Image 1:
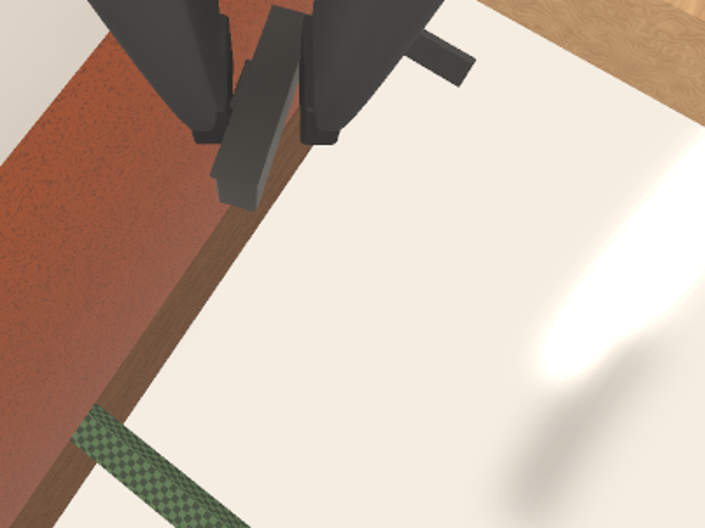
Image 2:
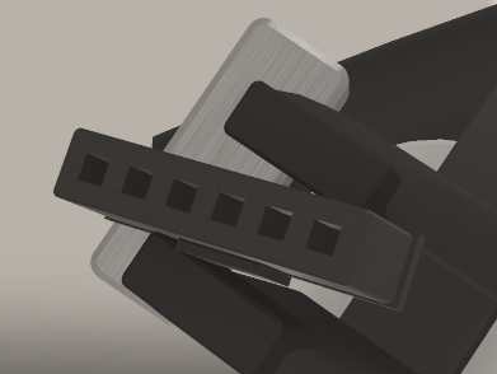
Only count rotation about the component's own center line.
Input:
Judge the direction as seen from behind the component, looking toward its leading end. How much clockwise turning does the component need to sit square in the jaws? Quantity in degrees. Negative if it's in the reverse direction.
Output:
-16.5
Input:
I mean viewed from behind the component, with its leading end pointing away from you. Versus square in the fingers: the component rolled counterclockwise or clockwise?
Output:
clockwise
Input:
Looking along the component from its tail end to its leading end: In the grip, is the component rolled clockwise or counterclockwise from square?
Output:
clockwise
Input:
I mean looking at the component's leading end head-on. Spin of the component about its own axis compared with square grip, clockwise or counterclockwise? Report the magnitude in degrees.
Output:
16.5° counterclockwise
